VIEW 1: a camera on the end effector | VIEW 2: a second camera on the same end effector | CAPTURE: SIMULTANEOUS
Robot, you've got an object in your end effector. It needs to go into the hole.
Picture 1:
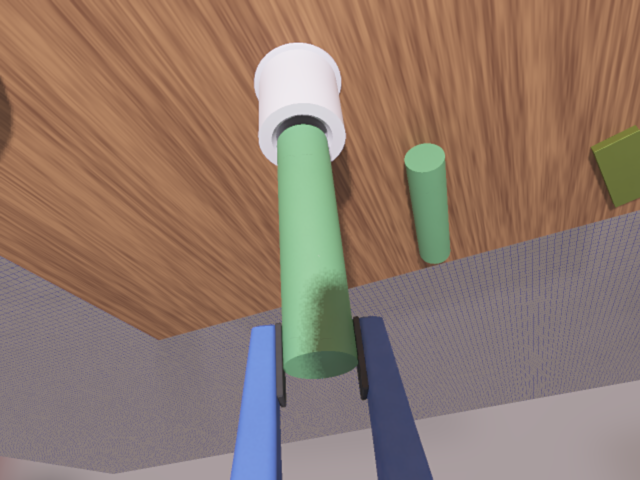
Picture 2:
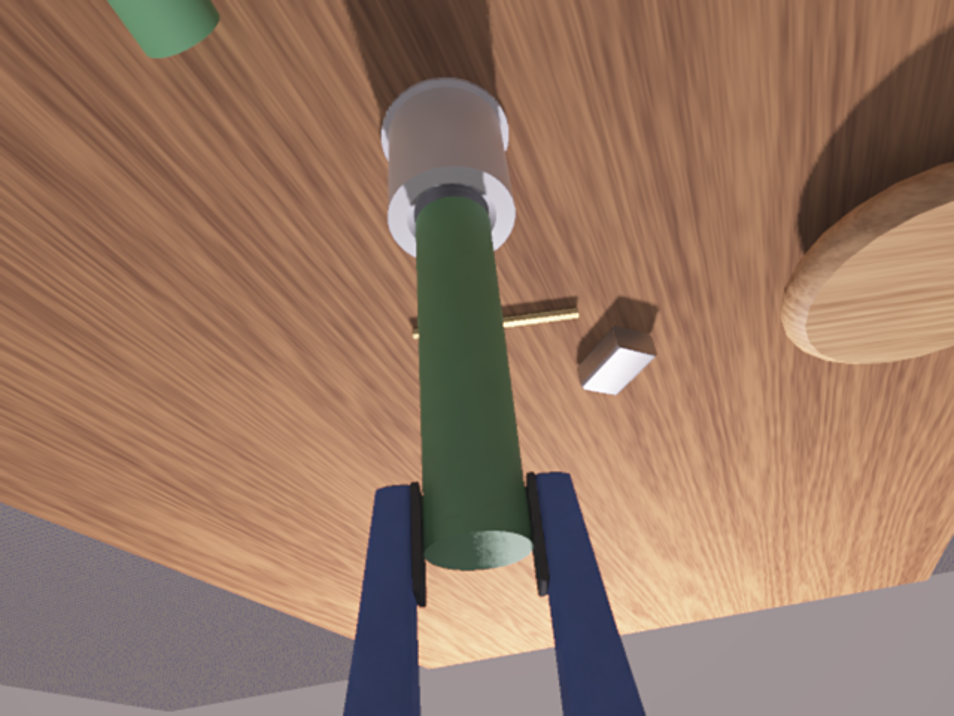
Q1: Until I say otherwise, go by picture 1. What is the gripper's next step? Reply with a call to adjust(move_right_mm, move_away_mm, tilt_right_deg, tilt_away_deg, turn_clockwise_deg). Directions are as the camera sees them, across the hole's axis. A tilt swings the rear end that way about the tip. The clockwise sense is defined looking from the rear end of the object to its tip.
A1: adjust(0.1, -0.2, 0, 0, 0)
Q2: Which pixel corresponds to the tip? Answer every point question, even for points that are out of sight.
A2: (302, 145)
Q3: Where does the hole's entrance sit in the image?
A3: (302, 139)
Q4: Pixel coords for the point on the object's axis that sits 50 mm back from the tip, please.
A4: (311, 255)
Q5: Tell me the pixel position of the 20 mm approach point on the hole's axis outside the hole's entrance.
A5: (305, 177)
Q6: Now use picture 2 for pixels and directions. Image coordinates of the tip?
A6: (452, 226)
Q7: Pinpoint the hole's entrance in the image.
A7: (451, 219)
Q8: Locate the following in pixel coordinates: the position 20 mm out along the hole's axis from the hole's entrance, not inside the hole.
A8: (456, 275)
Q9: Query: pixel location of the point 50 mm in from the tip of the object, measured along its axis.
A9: (465, 390)
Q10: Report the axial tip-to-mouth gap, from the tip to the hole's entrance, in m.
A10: 0.0031 m
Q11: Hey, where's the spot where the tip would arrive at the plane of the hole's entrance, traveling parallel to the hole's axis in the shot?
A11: (452, 218)
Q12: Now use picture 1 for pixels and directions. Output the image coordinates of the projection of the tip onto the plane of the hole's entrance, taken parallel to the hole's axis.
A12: (302, 140)
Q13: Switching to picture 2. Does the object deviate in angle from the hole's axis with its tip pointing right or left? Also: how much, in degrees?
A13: 0°
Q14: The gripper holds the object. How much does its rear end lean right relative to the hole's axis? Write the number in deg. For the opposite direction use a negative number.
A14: 0
